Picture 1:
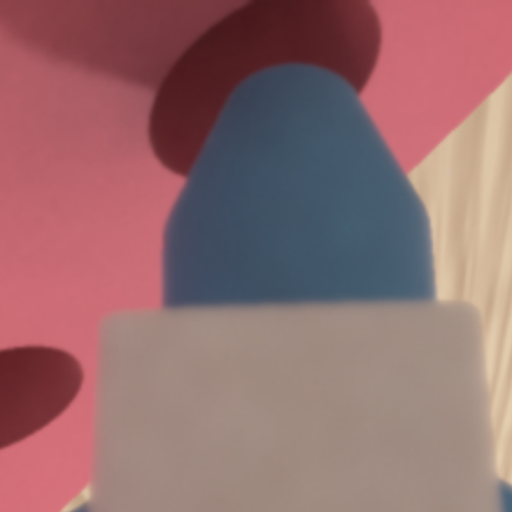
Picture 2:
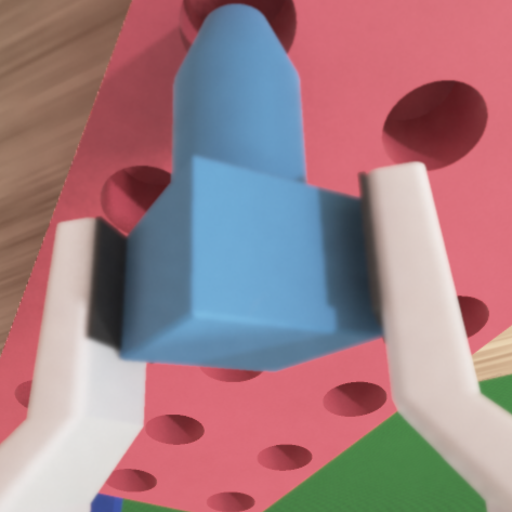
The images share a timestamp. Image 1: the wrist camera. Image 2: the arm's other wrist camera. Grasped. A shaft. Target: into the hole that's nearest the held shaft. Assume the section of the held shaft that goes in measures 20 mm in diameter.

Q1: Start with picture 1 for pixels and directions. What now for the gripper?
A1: Swing the shaft's rear end 21° right and 15° away from the camera, pivoting on its tip. Move the shaft 0.8 mm left. Then guide it straight in.
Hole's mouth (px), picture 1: [266, 90]
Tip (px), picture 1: [293, 118]
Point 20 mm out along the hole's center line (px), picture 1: [379, 298]
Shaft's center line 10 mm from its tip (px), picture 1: [296, 223]
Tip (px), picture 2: [235, 29]
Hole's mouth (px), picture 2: [237, 26]
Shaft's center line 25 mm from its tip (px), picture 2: [238, 160]
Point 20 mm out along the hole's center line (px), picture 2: [238, 80]
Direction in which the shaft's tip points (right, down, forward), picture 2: [-0.02, -0.94, 0.35]
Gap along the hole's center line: 3.3 mm
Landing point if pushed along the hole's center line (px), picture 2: [235, 22]
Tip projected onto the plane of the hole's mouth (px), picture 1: [275, 85]
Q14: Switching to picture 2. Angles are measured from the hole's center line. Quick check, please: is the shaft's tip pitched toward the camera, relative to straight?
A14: Yes
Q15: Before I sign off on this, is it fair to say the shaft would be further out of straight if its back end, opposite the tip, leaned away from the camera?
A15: Yes
